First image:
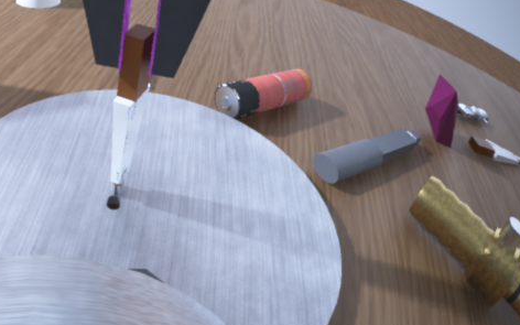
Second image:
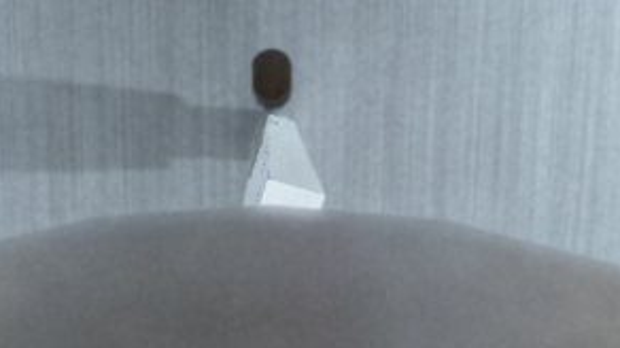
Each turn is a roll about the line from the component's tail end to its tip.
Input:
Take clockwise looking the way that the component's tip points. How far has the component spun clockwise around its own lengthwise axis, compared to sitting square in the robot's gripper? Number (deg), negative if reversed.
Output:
16

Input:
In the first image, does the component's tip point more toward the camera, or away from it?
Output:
away

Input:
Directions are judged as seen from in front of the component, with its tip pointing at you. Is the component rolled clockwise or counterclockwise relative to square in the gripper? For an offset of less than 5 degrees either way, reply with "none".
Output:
counterclockwise
